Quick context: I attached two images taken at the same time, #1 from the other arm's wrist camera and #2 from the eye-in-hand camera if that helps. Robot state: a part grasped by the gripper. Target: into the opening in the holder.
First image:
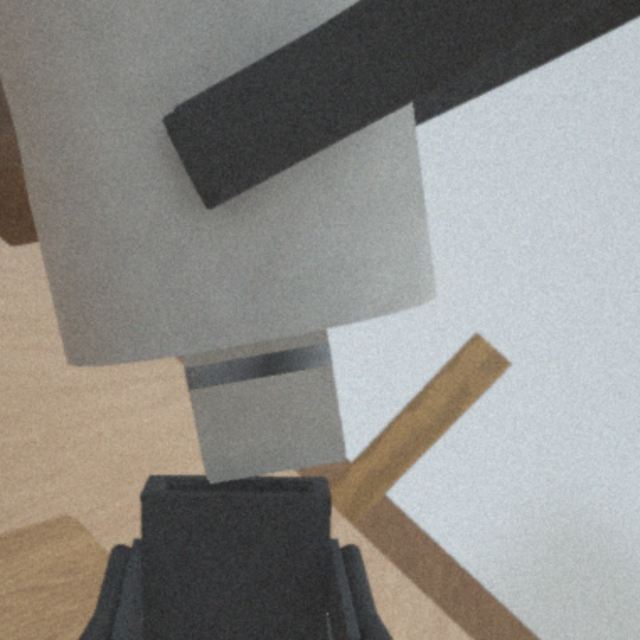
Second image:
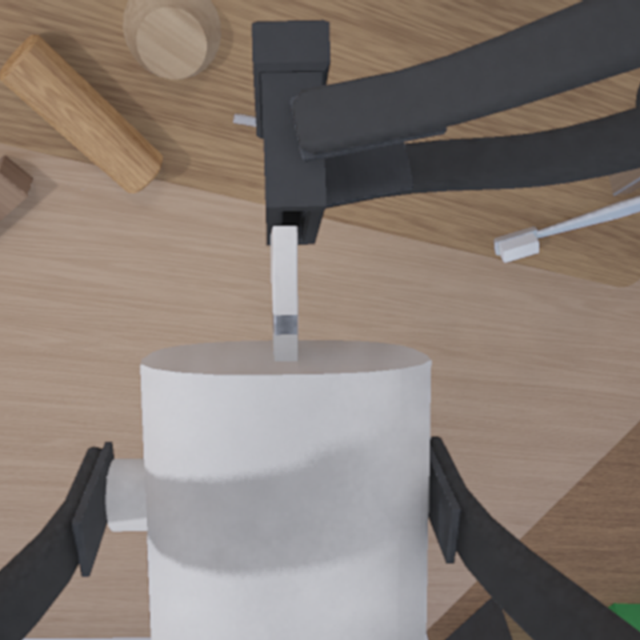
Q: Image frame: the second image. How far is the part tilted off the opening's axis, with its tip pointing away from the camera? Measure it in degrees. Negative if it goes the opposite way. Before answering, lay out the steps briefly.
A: If it were straight, the part would be seen about 75° from end-on
It's seen about 86° from end-on
Its back end leans 86 - 75 = 11° farther from the camera, so its tip points closer to the camera
Answer: -11

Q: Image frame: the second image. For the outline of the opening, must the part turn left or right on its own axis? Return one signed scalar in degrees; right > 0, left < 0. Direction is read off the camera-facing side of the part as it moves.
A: -1

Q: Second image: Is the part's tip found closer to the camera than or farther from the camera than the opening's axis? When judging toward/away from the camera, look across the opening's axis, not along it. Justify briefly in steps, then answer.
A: The second image: tip at (282, 230), opening at (292, 228)
The first image: tip at (276, 468), opening at (236, 485)
Let g be the gap along the axis, d the offset away from the second image's camera, and s the offset to the right in the second image
s ≈ -1.9 mm
In the second image it looks 0.4 mm out along the axis: 0.97 g + 0.26 d = 0.4
In the first image it looks 6.2 mm across the axis (right is positive): -1.0 d + 0.01 s = 6.2
Solving: g = 2.1 mm, d = -6.2 mm
Answer: Closer
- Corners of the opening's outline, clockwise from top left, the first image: (166, 480), (308, 482), (309, 490), (163, 488)
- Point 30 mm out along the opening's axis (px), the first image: (237, 285)
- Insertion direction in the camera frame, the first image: [0.00, 0.97, 0.24]
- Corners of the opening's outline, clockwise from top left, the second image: (282, 212), (307, 211), (301, 241), (280, 242)
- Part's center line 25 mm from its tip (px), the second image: (284, 366)
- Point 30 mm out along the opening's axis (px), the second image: (297, 384)
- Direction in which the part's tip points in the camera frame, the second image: [-0.01, -0.99, -0.13]
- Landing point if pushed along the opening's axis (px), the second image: (282, 219)
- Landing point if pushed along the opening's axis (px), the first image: (276, 482)

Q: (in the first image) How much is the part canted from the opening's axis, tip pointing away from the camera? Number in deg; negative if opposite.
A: -1

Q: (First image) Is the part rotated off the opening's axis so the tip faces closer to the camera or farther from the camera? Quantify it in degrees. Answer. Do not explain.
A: 1° closer

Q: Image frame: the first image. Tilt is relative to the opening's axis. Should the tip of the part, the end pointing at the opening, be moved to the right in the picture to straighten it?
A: No

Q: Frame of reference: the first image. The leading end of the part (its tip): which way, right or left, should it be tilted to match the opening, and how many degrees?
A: Left, 11°
